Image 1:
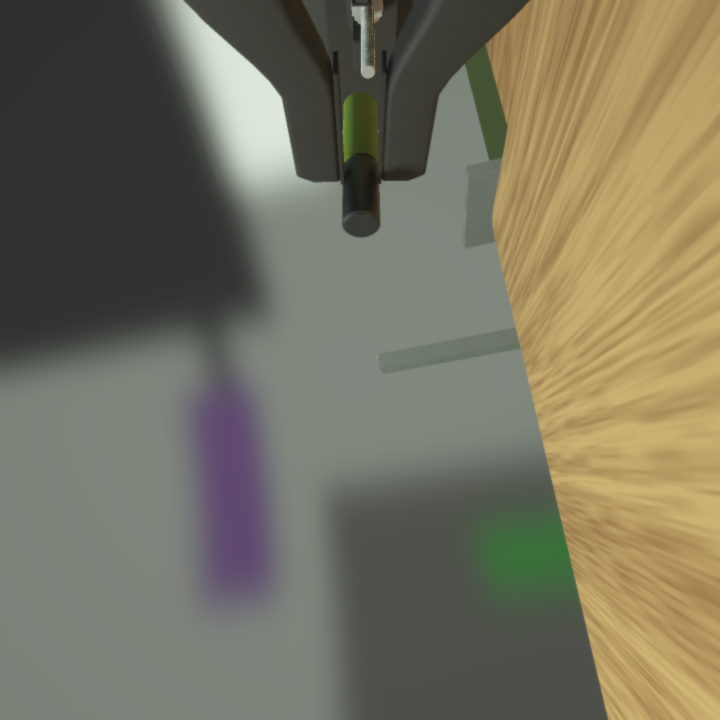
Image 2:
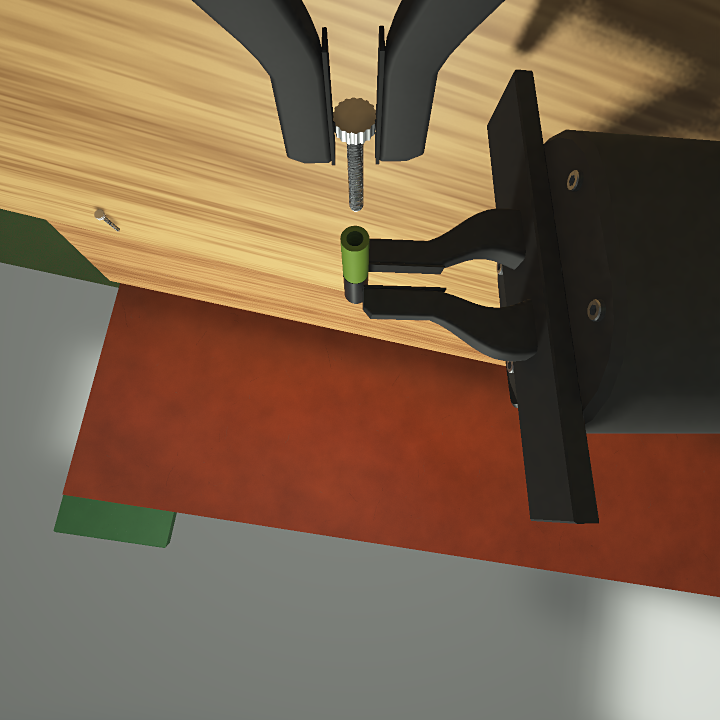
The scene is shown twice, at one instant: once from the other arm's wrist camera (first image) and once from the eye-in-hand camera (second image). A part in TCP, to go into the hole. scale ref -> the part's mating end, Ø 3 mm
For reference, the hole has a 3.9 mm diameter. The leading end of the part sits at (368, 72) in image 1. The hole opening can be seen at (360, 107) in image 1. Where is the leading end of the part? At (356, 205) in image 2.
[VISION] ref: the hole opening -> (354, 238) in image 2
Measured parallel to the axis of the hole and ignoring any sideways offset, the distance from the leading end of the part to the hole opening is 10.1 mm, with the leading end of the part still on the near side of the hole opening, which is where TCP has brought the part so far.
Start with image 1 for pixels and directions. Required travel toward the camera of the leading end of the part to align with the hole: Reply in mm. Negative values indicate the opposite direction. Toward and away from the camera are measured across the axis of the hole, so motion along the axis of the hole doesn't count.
-0.4
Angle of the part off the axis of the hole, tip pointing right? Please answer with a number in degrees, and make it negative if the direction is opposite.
0
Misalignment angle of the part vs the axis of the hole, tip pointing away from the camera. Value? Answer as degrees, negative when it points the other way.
0
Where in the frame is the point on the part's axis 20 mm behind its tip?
(367, 14)
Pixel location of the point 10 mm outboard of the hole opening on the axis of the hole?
(359, 74)
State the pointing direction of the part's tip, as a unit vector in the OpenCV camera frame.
[0.00, 0.90, -0.43]
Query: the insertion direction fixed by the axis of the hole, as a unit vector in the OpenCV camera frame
[0.00, 0.90, -0.43]
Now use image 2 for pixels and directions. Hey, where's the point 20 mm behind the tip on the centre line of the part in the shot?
(355, 135)
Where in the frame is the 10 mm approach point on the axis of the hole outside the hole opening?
(354, 213)
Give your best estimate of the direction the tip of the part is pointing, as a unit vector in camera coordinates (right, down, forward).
[0.02, 0.28, 0.96]
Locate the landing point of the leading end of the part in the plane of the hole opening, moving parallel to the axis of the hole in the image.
(356, 231)
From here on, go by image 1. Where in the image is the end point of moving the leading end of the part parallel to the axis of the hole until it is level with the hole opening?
(368, 105)
